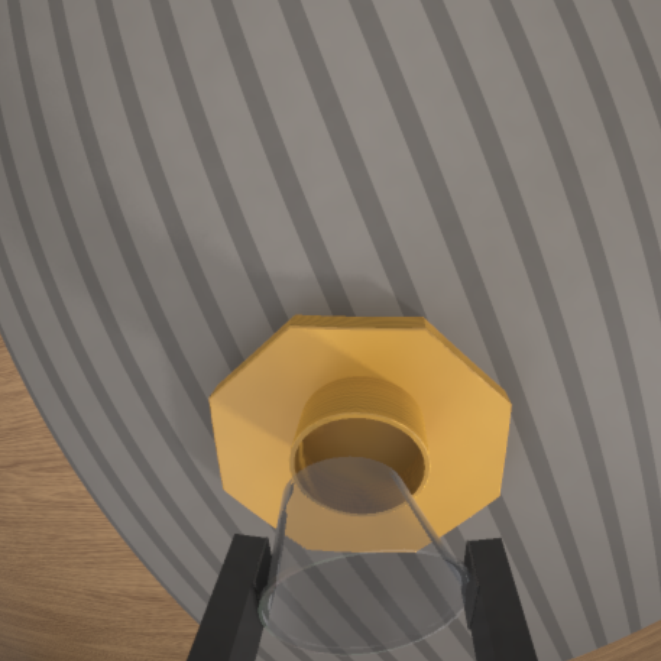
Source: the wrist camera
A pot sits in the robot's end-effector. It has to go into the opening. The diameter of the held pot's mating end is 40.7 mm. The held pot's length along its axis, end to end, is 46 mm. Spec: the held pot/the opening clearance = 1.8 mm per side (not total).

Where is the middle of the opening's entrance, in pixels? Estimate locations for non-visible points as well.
(359, 469)

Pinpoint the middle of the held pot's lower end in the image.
(344, 501)

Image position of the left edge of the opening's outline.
(294, 462)

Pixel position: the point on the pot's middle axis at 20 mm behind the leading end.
(353, 543)

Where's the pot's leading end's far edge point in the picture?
(340, 539)

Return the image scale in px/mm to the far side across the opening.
2.2

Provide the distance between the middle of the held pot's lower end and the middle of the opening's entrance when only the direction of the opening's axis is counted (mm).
10.1 mm

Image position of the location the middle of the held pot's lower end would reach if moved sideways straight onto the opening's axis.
(357, 487)

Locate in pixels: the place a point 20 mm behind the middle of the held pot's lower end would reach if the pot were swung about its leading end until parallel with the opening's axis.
(339, 542)

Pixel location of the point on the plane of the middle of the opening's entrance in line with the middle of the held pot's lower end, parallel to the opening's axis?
(346, 483)

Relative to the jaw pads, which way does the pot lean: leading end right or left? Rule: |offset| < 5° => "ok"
Left

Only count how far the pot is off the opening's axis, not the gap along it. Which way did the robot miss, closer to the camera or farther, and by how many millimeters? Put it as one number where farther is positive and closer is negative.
+6.9 mm

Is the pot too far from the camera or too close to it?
Too far from the camera, by 6.9 mm.

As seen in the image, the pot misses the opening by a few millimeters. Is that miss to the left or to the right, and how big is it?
To the left, 4.0 mm

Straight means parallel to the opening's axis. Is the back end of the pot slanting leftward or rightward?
It slants rightward.

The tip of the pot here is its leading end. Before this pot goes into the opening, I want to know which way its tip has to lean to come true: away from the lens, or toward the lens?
Away from the lens
